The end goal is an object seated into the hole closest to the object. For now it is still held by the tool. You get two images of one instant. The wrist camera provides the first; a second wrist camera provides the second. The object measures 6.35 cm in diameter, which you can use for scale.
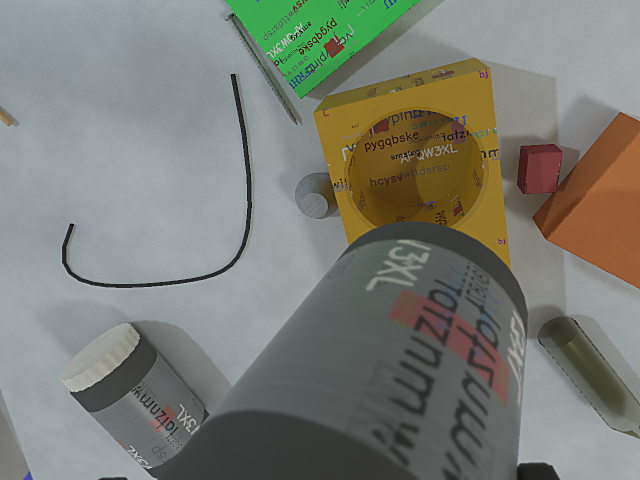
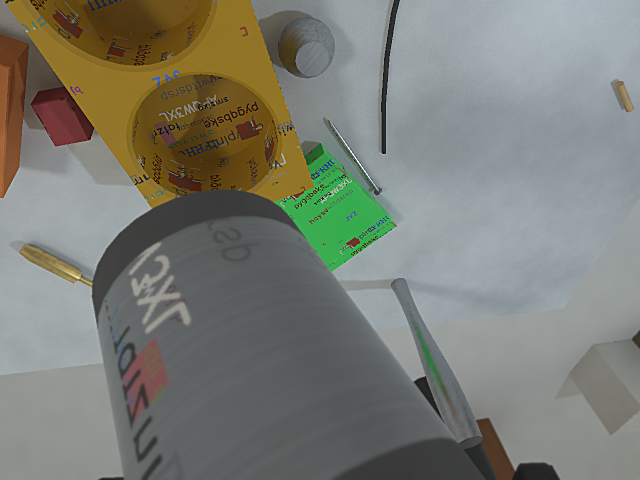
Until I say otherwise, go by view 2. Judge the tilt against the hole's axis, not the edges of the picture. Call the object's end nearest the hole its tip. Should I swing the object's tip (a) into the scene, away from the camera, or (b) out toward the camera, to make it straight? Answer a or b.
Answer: b

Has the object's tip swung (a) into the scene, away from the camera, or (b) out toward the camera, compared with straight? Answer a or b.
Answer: a

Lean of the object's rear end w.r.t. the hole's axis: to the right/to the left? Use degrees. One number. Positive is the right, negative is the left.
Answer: 15.5

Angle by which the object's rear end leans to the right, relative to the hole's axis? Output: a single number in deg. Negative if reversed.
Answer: 15.5

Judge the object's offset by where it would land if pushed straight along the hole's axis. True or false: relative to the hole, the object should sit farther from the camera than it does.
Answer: True

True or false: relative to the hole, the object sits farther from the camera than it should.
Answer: False
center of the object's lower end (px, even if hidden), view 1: [423, 306]
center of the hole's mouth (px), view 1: [414, 179]
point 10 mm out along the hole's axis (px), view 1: [414, 186]
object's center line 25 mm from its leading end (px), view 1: [402, 354]
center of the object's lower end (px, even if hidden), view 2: [205, 274]
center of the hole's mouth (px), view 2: [207, 146]
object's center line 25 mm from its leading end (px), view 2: [231, 333]
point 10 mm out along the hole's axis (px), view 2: [208, 157]
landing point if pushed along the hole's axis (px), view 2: [202, 126]
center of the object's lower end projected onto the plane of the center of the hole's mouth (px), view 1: [414, 198]
